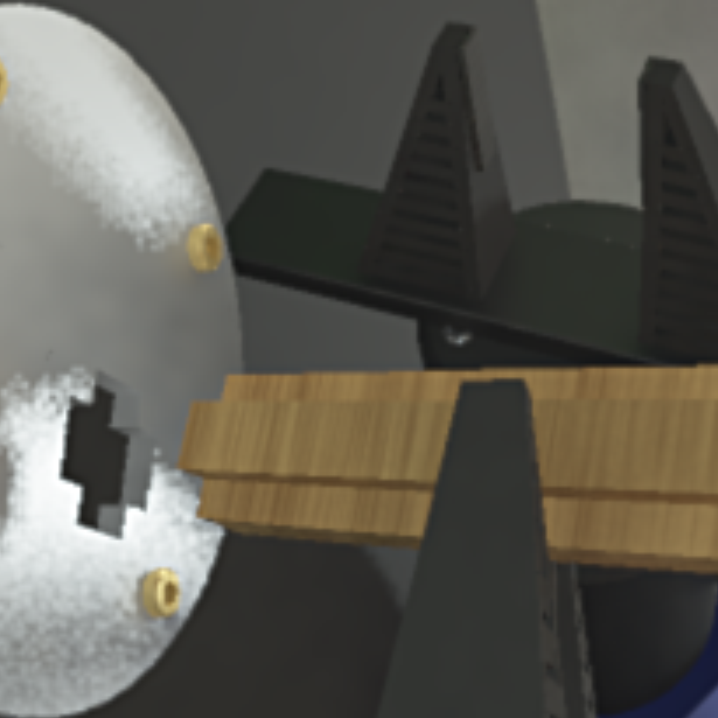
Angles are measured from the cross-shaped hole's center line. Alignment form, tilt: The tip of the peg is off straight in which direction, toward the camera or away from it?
The tip is off straight by 15° away from the camera.

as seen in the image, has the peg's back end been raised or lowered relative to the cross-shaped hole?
it's been lowered.

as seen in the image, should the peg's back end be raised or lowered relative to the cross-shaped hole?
it should be raised.

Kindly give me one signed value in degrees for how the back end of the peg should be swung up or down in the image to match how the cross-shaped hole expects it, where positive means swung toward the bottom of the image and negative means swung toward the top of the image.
-2°
